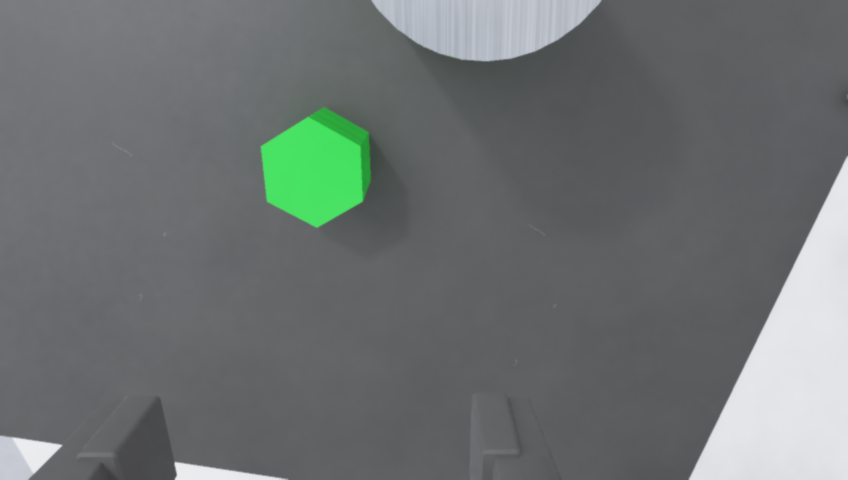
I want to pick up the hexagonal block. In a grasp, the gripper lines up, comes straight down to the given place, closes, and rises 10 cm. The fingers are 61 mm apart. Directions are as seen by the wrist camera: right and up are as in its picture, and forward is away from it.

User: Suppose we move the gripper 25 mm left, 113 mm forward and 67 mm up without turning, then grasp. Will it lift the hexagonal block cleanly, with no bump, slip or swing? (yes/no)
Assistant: no

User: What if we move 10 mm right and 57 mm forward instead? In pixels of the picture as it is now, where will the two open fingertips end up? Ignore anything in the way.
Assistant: [292, 367] and [487, 365]

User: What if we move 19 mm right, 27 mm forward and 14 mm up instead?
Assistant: [297, 342] and [536, 340]

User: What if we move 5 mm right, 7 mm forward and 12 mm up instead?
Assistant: [211, 368] and [491, 366]

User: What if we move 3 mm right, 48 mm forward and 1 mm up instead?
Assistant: [258, 370] and [465, 368]

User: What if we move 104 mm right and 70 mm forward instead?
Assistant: [579, 358] and [760, 357]
